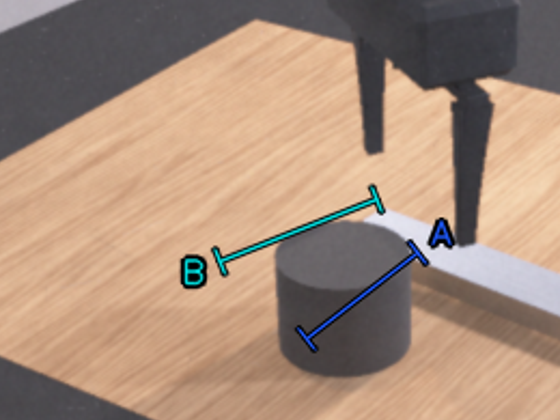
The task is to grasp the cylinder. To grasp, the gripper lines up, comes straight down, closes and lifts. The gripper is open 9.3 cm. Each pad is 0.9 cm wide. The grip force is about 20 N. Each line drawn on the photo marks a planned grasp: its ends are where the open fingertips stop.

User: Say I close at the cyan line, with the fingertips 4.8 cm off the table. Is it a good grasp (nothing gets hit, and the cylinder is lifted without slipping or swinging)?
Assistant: No
